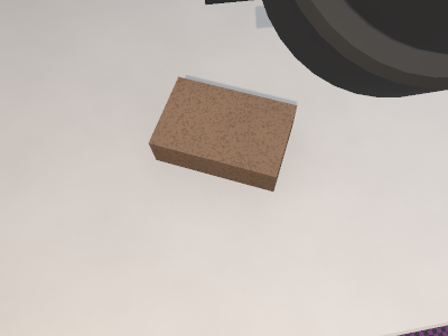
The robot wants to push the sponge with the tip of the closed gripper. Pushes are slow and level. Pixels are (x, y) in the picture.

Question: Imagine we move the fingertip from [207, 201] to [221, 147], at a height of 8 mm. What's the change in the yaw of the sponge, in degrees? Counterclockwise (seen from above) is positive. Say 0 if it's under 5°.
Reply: 0

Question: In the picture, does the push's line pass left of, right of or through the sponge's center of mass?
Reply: Through it

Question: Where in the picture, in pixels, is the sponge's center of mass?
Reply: [225, 133]

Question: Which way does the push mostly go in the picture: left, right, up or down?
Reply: up
